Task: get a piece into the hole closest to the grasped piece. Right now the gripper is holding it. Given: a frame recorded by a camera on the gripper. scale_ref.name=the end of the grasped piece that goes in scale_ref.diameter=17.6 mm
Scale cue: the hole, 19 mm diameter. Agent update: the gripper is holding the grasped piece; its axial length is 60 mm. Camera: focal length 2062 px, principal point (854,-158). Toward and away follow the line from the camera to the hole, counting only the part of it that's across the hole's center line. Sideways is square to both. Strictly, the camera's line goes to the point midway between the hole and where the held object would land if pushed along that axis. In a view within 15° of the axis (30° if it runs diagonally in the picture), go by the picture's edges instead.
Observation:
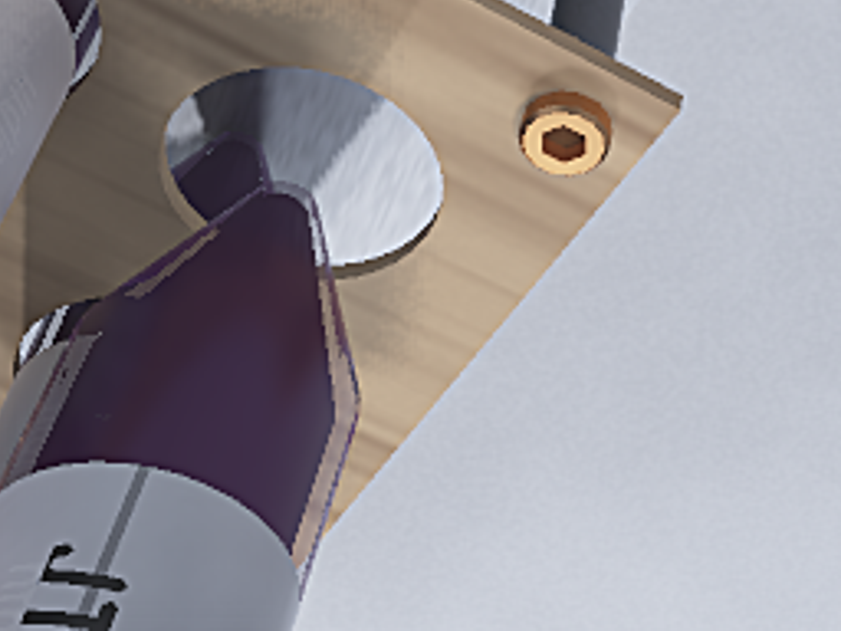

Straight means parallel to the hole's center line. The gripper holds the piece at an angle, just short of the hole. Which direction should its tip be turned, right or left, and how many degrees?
Left, 2.0 degrees
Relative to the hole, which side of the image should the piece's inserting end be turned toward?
Left
